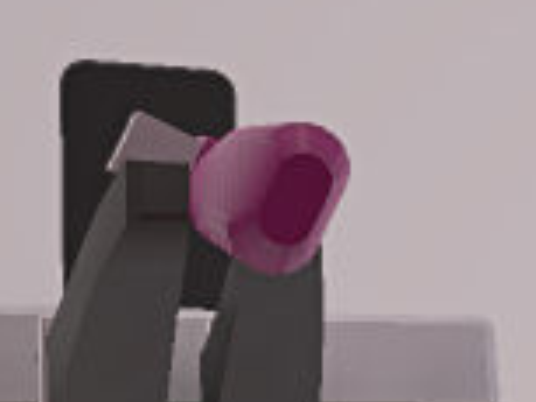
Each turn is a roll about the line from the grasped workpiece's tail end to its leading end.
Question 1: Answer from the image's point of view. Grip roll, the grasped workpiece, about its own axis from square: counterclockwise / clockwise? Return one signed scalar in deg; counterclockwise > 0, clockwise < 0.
-24

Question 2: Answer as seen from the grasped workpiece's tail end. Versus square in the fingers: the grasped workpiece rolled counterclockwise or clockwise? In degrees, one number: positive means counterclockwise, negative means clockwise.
24
